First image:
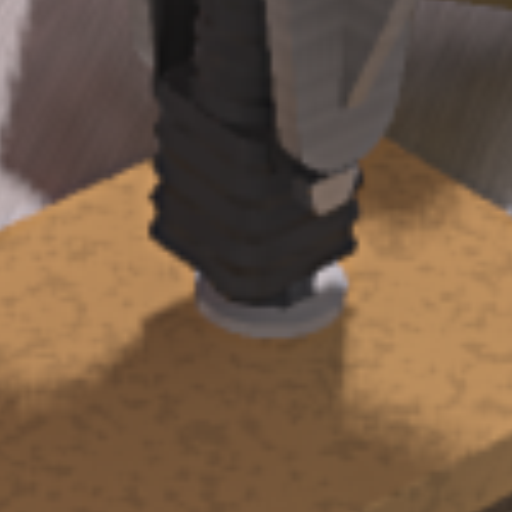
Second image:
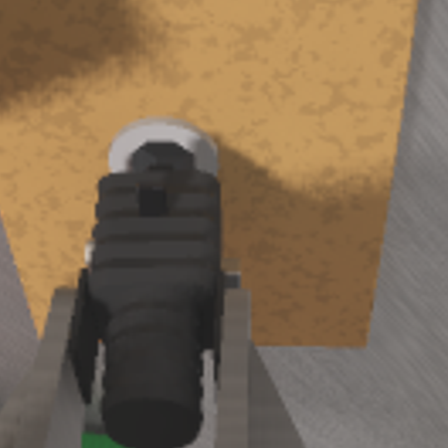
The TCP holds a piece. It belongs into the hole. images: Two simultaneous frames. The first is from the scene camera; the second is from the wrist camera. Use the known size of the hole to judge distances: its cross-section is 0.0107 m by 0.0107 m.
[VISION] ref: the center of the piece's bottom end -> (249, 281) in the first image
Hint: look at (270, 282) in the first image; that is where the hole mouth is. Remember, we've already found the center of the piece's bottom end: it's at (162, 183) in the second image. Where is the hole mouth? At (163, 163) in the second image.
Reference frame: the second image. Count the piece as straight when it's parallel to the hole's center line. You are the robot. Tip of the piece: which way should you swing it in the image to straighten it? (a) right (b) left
a
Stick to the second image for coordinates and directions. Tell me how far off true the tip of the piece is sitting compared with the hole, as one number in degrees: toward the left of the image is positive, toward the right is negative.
3°
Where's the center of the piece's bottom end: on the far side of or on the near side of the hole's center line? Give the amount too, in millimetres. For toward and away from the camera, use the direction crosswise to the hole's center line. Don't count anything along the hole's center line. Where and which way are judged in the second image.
3.2 mm to the far side
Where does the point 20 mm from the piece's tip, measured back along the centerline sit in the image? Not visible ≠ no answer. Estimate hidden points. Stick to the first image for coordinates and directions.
(259, 141)
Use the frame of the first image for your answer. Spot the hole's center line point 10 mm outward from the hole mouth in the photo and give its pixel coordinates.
(273, 211)
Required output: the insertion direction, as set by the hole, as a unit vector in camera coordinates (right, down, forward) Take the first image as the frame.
[-0.01, 0.76, 0.65]
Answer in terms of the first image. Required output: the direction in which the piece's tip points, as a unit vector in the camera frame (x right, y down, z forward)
[-0.04, 0.74, 0.67]
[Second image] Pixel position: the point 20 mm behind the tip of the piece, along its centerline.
(157, 278)
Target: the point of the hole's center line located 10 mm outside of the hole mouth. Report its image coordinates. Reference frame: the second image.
(157, 209)
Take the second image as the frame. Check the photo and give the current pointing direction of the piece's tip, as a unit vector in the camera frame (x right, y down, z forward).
[-0.04, -0.82, 0.57]
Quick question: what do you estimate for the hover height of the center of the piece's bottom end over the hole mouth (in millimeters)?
1.4
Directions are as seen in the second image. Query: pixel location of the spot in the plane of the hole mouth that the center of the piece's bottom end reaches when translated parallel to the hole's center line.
(163, 177)
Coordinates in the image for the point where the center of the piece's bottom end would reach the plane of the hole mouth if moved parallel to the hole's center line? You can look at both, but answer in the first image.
(248, 291)
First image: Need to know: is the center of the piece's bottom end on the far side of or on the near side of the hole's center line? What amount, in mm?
2.1 mm to the near side
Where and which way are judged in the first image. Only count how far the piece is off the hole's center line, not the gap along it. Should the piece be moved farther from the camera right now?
Yes
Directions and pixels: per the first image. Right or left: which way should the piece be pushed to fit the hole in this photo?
It should be pushed to the right.
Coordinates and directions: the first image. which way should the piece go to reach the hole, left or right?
right
